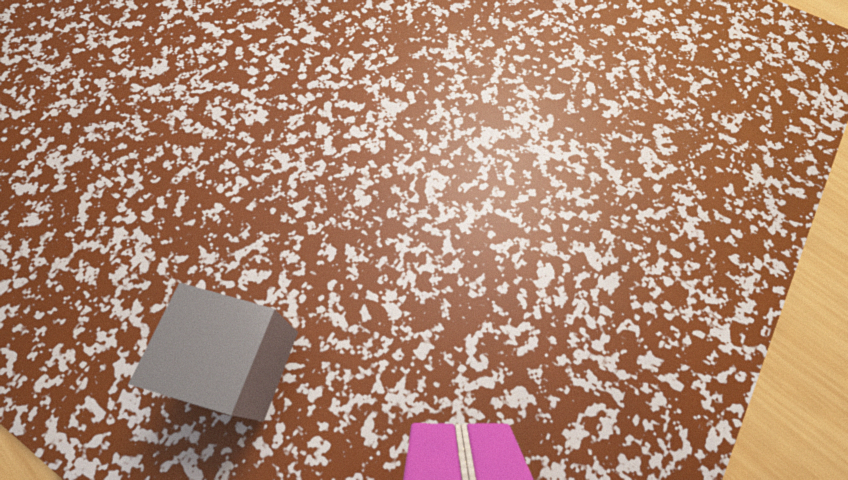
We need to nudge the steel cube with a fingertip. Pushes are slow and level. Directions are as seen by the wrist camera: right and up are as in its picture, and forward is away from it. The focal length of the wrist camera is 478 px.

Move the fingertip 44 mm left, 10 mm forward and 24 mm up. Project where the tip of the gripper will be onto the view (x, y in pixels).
(266, 325)

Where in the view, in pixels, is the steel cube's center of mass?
(223, 354)

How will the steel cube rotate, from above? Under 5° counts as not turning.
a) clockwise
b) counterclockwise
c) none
b

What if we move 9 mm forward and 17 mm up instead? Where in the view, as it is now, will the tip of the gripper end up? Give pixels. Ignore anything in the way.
(457, 356)
